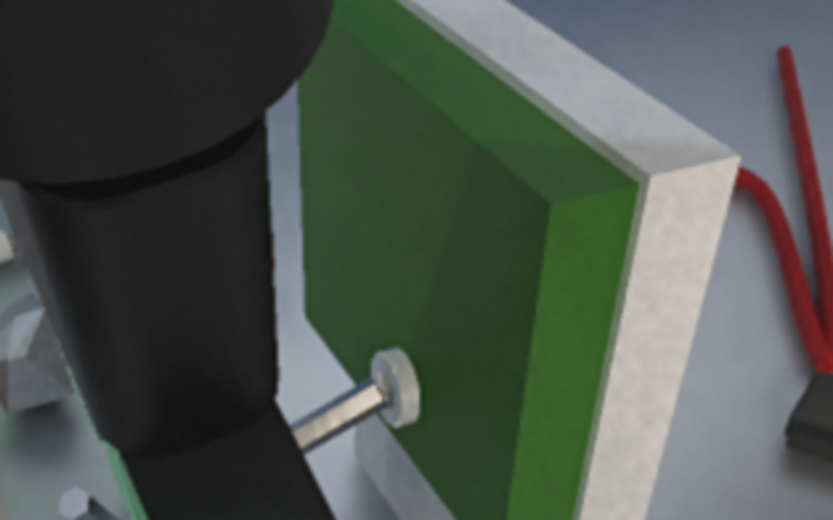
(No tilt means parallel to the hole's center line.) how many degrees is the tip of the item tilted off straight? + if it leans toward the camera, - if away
+17°

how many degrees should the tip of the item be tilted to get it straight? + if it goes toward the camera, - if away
-17°

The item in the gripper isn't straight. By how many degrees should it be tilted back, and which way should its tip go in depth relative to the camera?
17°, tip away from the camera

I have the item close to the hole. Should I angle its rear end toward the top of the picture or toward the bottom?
Top
